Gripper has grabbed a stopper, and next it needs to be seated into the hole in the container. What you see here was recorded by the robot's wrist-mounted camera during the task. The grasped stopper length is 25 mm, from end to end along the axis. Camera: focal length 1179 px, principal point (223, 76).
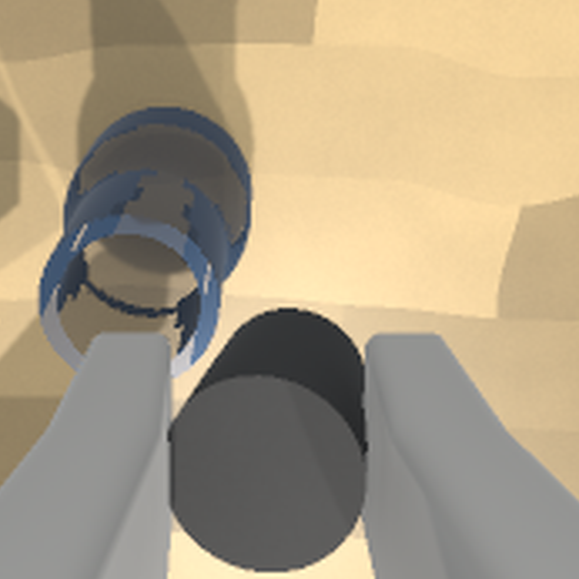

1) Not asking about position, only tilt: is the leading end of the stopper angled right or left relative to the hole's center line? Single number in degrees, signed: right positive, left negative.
8
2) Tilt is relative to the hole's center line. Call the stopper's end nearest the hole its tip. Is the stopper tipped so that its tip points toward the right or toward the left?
Its tip points toward the right.
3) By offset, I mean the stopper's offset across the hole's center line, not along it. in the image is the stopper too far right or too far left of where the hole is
too far right
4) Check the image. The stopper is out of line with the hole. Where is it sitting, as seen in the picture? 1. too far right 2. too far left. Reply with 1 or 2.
1
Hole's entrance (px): (128, 303)
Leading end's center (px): (292, 380)
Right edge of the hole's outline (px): (200, 313)
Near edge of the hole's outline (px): (137, 234)
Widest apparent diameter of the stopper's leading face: 151 px
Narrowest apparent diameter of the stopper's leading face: 139 px
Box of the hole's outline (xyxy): [57, 234, 200, 371]
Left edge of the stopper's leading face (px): (219, 365)
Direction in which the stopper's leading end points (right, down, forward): [0.18, -0.13, 0.98]
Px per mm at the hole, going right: 7.2
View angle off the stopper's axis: 23°
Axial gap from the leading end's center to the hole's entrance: 22.8 mm
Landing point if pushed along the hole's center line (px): (288, 310)
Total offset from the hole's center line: 22.1 mm
